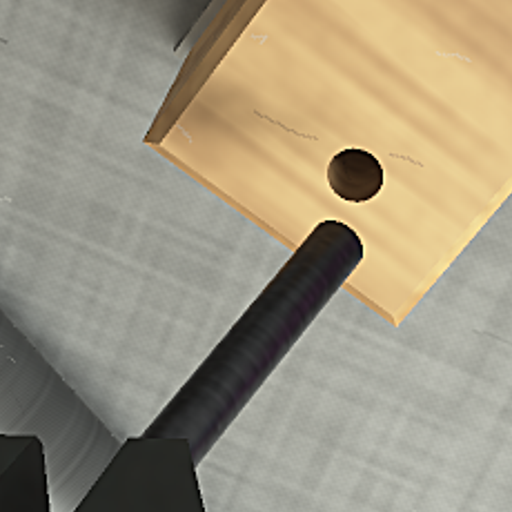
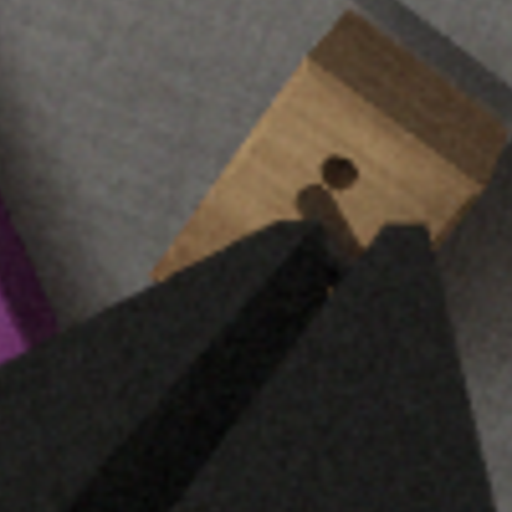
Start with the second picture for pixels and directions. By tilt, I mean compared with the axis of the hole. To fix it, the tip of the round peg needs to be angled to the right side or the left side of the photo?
It needs to be angled to the right side.
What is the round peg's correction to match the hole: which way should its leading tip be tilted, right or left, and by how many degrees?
Right, 20 degrees
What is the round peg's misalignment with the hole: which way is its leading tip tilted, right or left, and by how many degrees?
Left, 20 degrees
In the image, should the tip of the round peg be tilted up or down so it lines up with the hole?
up
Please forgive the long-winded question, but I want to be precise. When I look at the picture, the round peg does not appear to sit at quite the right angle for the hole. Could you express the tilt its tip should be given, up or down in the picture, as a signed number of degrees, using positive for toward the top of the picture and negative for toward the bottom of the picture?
+10°
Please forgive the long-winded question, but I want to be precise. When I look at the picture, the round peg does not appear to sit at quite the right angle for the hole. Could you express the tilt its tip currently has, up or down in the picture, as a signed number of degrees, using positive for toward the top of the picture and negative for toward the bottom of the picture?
-10°
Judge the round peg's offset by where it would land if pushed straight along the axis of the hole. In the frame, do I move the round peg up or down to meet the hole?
down
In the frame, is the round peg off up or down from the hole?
up
